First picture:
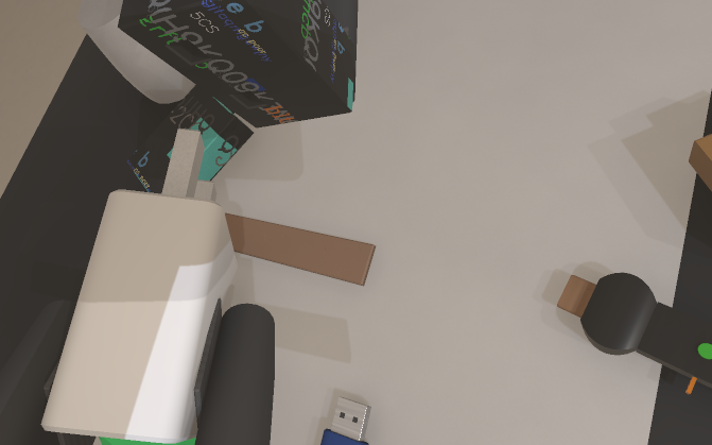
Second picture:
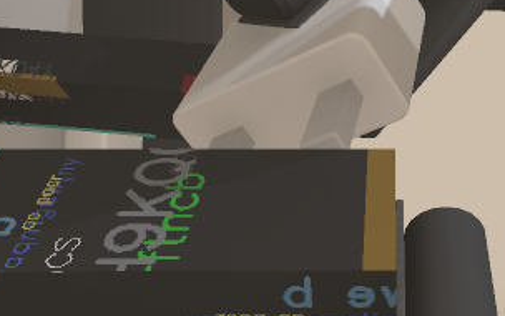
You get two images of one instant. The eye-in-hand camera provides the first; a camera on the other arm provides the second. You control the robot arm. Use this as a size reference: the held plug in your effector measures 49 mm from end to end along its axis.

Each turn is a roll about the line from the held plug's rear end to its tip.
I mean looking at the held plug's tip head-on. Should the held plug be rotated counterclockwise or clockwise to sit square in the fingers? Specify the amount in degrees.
clockwise, 2°
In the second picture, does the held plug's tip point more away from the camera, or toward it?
toward
